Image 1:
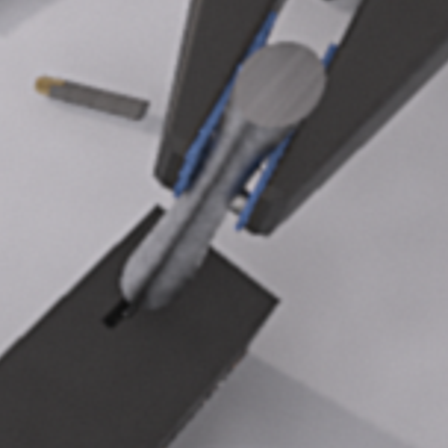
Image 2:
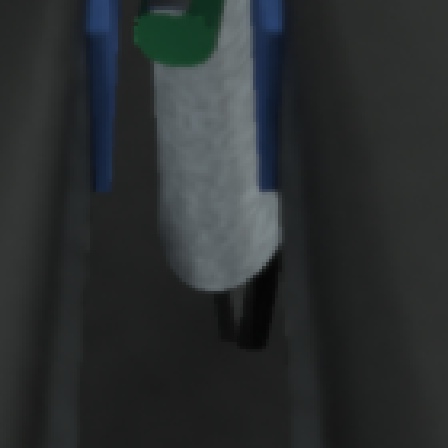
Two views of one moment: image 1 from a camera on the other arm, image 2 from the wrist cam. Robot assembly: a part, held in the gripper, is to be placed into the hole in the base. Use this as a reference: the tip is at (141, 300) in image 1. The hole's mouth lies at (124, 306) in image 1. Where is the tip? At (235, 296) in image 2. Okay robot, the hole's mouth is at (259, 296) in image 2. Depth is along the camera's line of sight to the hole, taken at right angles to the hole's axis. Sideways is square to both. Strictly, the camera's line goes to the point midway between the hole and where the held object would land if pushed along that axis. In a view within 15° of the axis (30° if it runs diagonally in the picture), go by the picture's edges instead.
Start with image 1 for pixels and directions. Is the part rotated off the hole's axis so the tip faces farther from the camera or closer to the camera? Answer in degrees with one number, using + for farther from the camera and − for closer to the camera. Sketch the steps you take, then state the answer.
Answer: If it were straight, the part would be seen about 32° from end-on
It's seen about 31° from end-on
Its rear end leans 32 - 31 = 1° closer to the camera, so its tip points farther from the camera
So: 1

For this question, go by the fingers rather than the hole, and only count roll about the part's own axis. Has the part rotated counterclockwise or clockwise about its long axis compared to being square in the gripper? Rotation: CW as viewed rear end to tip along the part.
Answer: clockwise

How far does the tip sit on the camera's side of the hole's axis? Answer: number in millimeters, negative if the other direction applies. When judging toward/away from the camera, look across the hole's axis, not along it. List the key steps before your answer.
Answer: Image 1: tip at (141, 300), hole at (124, 306)
Image 2: tip at (235, 296), hole at (259, 296)
Let g be the gap along the axis, d the offset away from image 1's camera, and s the offset to the right in image 1
s ≈ 2.2 mm
In image 1 it looks 2.2 mm out along the axis: 0.52 g + 0.85 d - 0.01 s = 2.2
In image 2 it looks 0.0 mm out along the axis: 0.6 g - 0.79 d - 0.09 s = 0.0
Solving: g = 2.1 mm, d = 1.3 mm
So: -1.3

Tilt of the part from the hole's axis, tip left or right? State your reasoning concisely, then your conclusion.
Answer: Tip at (141, 300)
50 mm back along its center line: (240, 146)
If it were straight, that would be at (221, 132)
The difference has a component of 22.6 px right
At about 7.02 px/mm, that's 22.6 / 7.02 = 3.2 mm
Its rear end leans asin(3.2 / 50) = 4° that way, so its tip points left
So: left

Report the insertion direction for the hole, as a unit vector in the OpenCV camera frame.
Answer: [-0.21, 0.59, 0.78]

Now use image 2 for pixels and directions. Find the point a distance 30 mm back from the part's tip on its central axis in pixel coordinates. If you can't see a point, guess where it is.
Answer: (207, 45)

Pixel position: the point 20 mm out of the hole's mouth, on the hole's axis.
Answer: (260, 140)

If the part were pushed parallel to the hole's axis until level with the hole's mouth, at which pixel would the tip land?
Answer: (236, 311)

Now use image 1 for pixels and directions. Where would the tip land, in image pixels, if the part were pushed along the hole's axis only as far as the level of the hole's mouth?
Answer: (138, 306)
